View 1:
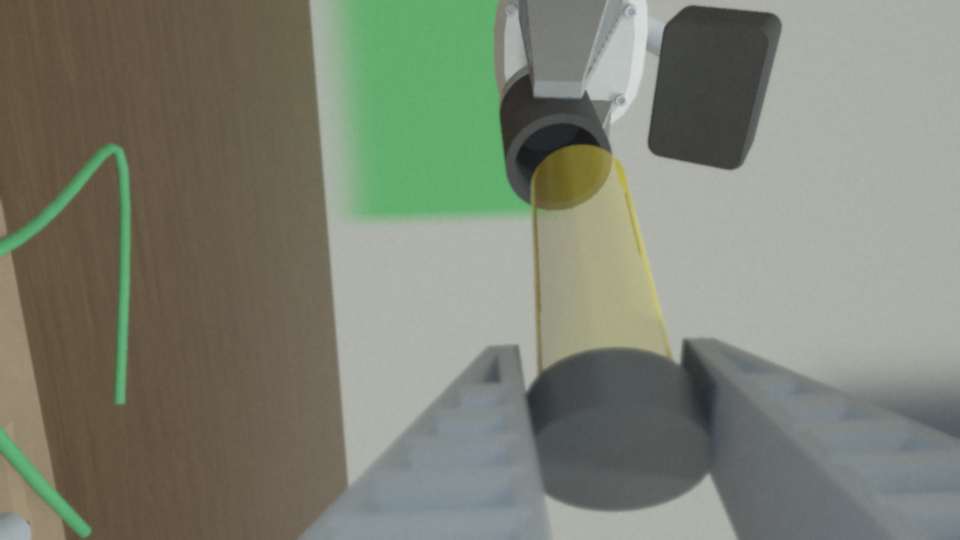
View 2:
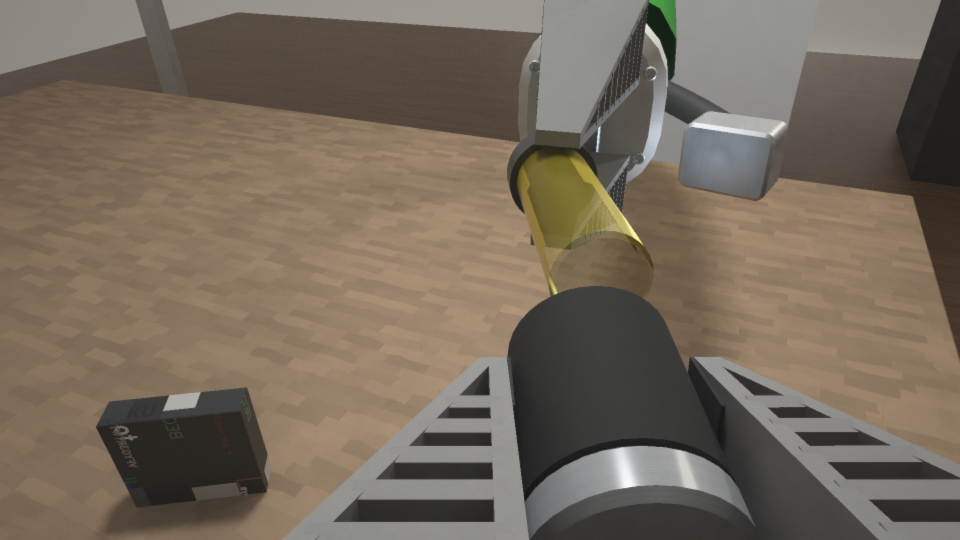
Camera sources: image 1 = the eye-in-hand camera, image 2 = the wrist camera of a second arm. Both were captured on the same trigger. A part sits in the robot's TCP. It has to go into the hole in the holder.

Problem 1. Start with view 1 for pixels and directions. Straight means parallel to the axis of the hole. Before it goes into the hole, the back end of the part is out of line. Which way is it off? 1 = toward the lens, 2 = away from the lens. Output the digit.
2
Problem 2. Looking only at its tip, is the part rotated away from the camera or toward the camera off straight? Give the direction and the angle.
Toward the camera, 2°
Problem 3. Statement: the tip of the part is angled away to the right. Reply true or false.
true
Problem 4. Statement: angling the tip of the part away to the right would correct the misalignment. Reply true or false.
false
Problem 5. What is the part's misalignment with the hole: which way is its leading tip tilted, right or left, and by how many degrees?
Right, 5 degrees
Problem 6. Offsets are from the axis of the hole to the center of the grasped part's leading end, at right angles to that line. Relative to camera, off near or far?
Near
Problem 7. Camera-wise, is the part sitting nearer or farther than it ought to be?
nearer
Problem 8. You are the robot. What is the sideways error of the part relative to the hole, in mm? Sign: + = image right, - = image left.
+3 mm
